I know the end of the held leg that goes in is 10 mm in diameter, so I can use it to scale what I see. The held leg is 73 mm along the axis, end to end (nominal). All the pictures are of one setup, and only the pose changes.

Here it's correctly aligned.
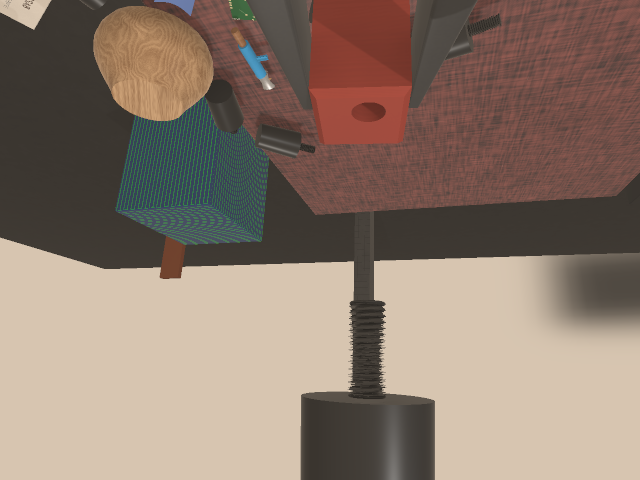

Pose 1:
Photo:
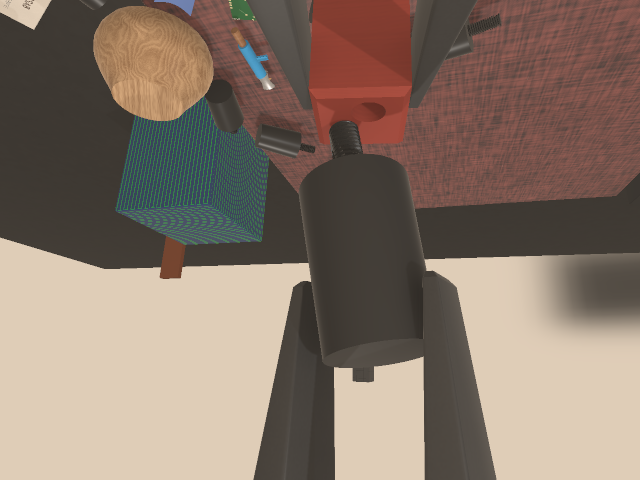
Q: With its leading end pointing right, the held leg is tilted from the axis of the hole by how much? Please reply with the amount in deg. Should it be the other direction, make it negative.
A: -9

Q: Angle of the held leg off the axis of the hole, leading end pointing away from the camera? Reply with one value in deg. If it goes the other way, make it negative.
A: +11

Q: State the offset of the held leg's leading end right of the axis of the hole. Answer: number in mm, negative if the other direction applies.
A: -7.9
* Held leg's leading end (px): (343, 130)

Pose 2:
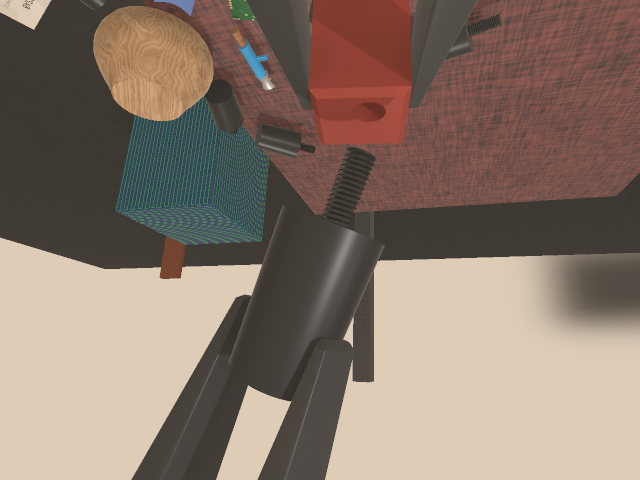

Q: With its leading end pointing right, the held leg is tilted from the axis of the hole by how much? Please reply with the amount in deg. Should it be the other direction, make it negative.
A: +21

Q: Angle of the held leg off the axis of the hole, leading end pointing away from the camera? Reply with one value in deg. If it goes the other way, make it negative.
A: -14

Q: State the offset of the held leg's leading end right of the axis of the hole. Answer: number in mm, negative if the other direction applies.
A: -1.9
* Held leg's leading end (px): (361, 153)

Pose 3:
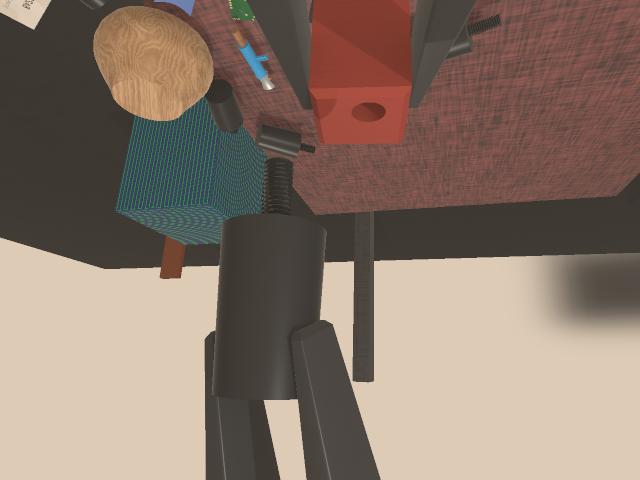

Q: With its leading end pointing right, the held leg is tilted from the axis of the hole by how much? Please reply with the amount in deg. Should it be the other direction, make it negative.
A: 0

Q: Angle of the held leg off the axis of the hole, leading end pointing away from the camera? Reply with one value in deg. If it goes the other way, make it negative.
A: 0

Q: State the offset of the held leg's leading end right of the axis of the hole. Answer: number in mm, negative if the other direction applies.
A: -28.1
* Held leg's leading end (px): (279, 163)

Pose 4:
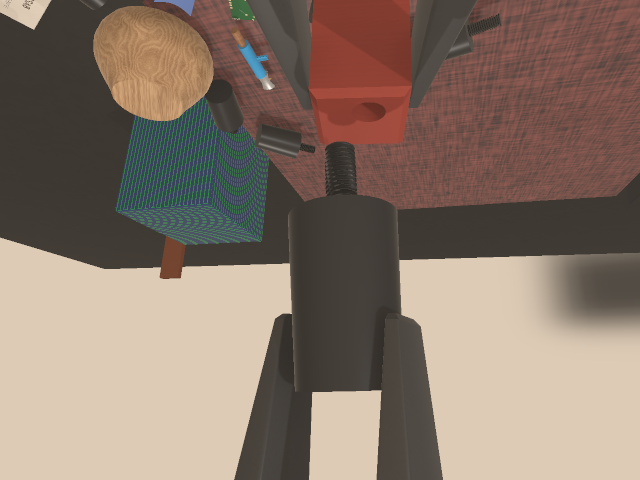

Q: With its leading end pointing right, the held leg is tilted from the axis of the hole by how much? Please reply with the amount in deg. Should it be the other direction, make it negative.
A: -4

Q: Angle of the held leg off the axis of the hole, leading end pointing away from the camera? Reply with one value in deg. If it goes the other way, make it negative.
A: +2

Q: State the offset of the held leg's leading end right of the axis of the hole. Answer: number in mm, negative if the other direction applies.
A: -8.9
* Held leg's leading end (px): (339, 148)
